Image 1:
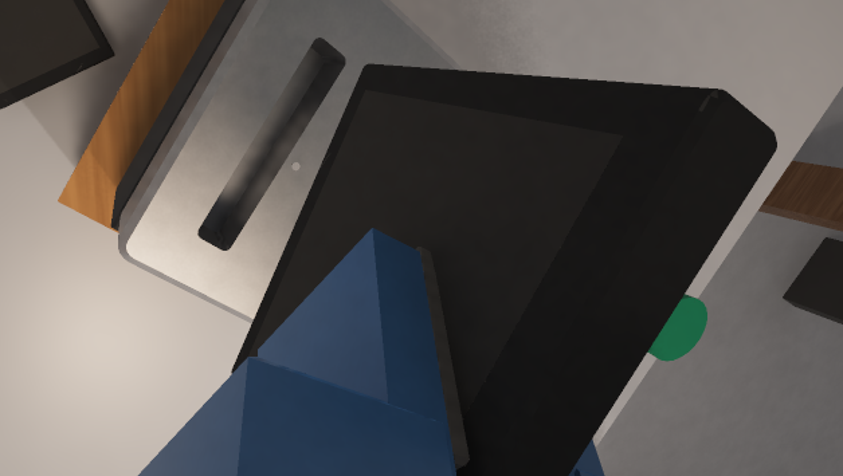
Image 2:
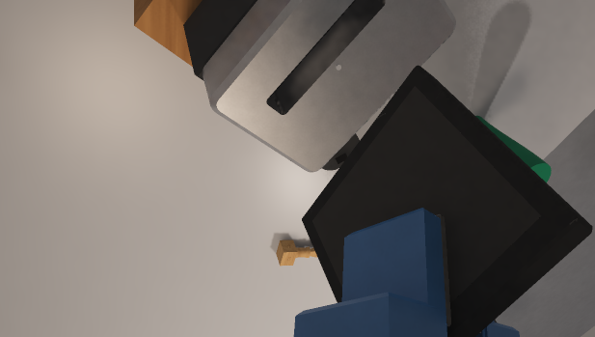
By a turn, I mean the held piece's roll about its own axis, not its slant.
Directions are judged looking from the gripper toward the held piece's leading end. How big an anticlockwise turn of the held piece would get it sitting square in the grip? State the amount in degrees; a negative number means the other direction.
-4
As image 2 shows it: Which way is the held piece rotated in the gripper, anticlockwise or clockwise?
Anticlockwise
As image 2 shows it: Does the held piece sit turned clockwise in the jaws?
No
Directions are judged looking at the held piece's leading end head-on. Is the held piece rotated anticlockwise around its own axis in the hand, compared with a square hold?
No
